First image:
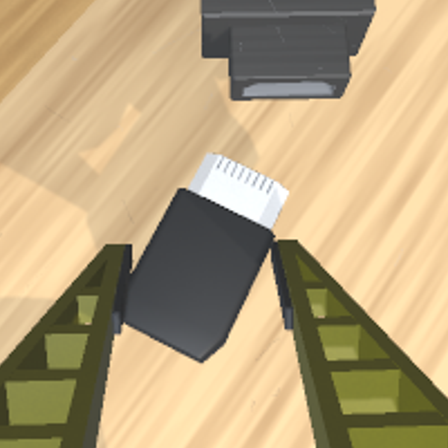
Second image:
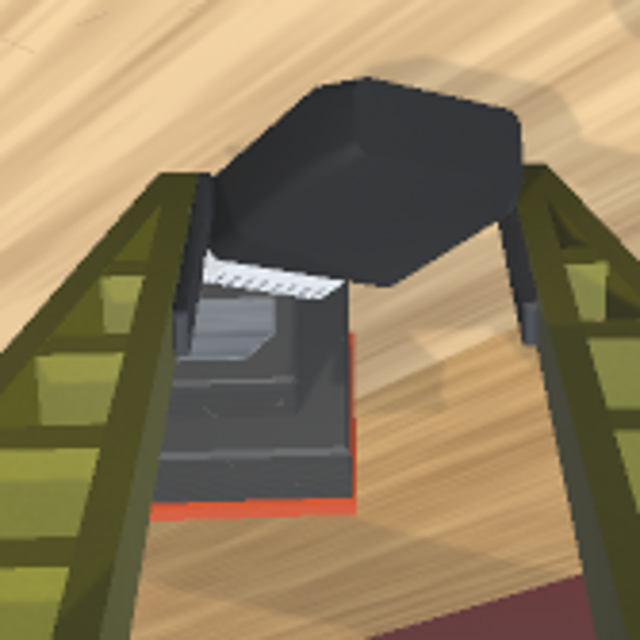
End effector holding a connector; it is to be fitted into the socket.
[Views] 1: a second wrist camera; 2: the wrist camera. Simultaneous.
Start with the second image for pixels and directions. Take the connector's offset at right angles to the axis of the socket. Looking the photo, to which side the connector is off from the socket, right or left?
Right
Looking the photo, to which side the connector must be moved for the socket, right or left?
Left
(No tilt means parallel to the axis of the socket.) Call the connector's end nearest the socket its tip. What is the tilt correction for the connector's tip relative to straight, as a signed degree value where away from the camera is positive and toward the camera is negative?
-10°
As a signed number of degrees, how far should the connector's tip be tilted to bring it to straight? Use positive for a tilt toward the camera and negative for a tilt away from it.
+10°
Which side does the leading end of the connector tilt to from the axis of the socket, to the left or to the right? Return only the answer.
left
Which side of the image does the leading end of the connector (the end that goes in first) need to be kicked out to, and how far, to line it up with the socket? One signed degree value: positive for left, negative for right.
-27°
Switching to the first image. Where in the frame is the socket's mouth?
[289, 89]
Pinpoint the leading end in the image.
[247, 172]
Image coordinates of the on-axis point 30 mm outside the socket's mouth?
[296, 201]
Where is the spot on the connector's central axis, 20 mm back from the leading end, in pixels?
[211, 243]
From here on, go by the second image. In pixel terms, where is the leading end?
[262, 263]
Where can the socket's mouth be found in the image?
[187, 329]
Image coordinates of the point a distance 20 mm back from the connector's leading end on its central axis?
[333, 210]
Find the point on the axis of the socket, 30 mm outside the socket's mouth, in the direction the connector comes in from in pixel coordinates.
[164, 240]
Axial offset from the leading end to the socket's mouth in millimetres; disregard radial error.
22.3 mm
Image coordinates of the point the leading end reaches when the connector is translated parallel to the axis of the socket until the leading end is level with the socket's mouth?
[271, 327]
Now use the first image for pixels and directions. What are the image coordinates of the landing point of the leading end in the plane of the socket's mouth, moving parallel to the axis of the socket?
[244, 90]
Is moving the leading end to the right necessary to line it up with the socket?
yes
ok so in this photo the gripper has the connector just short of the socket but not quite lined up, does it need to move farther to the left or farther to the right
farther to the right
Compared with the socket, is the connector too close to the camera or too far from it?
Too close
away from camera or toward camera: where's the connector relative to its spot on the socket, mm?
toward camera, 1.1 mm
